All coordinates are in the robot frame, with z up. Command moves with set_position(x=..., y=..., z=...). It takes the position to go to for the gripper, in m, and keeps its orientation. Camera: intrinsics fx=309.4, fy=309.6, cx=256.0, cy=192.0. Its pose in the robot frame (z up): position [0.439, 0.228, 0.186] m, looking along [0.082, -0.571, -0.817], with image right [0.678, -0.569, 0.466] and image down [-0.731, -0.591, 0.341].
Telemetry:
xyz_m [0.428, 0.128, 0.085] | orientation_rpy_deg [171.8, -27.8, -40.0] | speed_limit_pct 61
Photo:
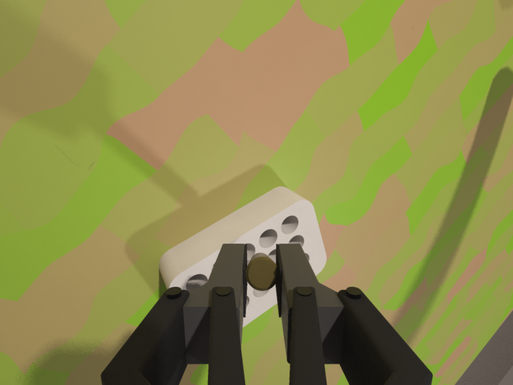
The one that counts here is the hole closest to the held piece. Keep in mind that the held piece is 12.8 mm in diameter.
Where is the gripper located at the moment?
[0.428, 0.128, 0.085]
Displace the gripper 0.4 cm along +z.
set_position(x=0.428, y=0.128, z=0.089)
